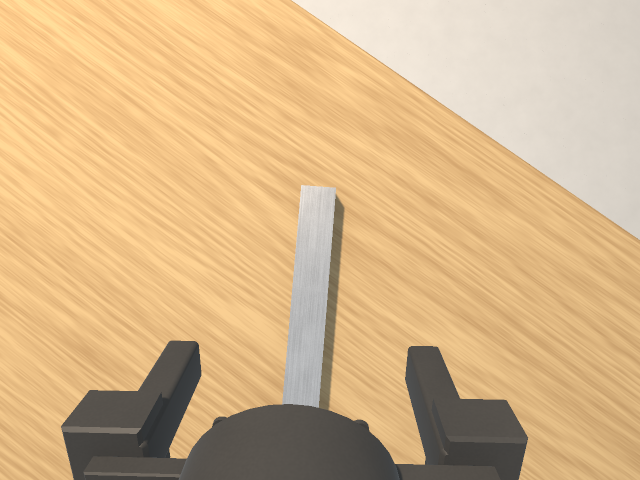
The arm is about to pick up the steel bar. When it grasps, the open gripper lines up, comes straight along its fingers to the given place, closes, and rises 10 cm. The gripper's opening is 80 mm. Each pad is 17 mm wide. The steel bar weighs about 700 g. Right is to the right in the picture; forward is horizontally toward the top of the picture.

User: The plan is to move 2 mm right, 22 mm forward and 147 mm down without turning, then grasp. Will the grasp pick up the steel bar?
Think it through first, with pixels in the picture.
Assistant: Open fingertips: (262, 291) and (370, 293)
Their height above the table: 12 mm
Way in: clear.
The fingers overlap it by 12 mm from their tips.
Width at the pads: 26 mm
Once gripped, the pads press on it head-on.
Weight: about 700 g
Center of mass: (308, 309)
The pads can hold that.
Answer: Yes.

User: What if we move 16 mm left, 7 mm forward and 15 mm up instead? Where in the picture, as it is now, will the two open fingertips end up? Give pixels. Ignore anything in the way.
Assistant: (144, 344) and (368, 349)

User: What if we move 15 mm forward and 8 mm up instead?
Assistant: (196, 322) and (409, 326)

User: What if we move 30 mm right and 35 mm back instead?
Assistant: (275, 452) and (485, 457)

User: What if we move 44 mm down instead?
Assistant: (227, 341) and (388, 345)
